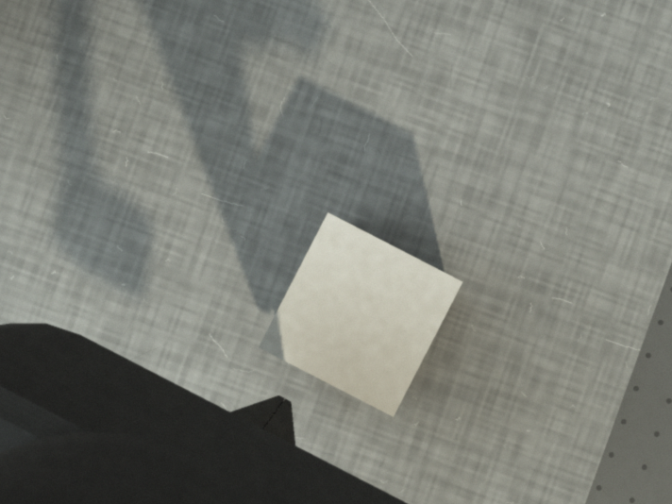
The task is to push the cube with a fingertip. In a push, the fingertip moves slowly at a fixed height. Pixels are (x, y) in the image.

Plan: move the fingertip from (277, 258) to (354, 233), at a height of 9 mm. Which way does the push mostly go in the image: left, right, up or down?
right

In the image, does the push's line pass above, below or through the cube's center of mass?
Above it

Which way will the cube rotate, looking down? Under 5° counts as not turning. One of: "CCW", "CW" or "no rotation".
CW
